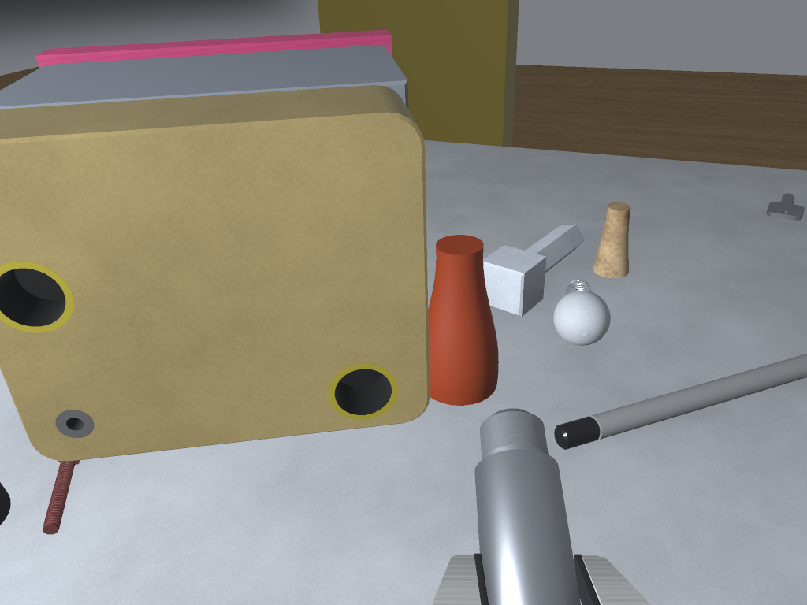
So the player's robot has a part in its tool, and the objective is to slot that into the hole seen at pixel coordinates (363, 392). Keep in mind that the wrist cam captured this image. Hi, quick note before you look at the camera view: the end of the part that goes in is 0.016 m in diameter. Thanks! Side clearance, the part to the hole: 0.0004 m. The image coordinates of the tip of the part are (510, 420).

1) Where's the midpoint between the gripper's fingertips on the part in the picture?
(526, 564)
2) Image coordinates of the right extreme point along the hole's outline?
(391, 385)
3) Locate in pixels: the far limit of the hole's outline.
(370, 413)
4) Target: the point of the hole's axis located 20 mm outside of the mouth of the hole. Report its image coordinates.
(369, 438)
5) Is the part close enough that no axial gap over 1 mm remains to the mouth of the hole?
No
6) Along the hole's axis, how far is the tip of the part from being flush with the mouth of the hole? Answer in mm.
29.3 mm
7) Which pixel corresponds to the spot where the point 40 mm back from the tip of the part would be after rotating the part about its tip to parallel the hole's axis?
(564, 548)
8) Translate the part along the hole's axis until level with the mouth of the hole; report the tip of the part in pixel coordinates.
(483, 356)
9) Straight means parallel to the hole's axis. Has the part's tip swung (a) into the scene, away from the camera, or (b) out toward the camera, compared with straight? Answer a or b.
b
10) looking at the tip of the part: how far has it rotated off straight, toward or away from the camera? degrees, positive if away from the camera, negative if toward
-15°
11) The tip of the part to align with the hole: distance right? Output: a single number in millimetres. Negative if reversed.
-36.5
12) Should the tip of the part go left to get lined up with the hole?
Yes
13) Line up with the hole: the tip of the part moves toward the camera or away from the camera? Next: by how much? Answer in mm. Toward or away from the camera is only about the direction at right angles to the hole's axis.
Away, 1.3 mm
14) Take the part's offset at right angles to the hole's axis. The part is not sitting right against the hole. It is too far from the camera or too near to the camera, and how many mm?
Too near to the camera, by 1.3 mm.
